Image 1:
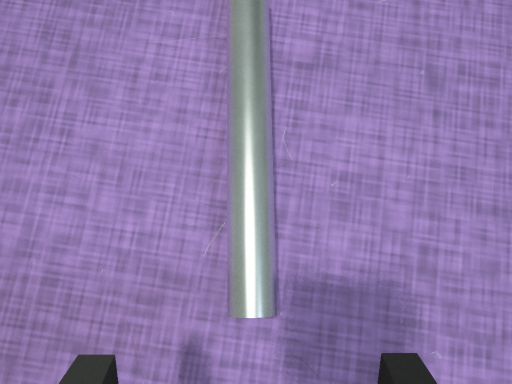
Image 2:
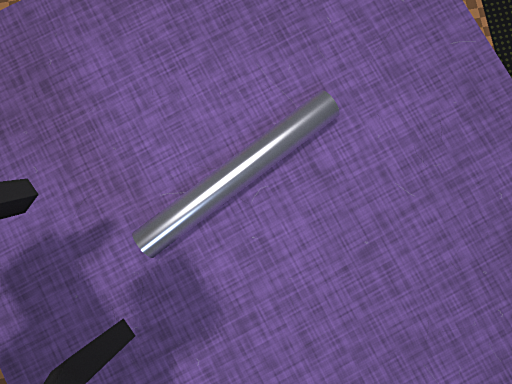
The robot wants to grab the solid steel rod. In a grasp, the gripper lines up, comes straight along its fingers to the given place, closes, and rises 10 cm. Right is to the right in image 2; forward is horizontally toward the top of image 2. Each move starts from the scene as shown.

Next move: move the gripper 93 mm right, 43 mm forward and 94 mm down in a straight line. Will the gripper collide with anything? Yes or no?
Yes

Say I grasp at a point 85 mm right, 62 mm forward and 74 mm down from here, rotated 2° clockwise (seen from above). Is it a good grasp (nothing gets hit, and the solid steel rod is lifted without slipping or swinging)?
Yes

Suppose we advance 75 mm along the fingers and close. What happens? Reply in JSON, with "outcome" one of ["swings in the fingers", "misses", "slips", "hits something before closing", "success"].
{"outcome": "slips"}

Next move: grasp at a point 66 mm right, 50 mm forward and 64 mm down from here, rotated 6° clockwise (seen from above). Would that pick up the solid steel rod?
No

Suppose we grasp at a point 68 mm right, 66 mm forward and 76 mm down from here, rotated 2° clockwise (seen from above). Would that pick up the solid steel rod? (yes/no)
yes

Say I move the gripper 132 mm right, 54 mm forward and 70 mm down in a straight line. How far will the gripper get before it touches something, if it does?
About 139 mm

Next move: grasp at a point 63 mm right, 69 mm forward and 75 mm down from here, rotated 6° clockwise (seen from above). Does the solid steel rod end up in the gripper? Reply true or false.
true

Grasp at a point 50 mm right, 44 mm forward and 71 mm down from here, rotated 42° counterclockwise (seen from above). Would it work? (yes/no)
no

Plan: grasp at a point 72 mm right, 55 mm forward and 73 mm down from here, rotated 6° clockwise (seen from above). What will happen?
It's held firmly, and lifts cleanly.

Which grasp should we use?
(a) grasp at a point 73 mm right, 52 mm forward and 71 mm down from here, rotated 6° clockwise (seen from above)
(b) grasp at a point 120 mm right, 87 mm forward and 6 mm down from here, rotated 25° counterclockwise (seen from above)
(a)

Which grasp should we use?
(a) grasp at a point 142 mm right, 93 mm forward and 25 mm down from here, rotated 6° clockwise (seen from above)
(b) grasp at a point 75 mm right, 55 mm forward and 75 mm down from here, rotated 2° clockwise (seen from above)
(b)
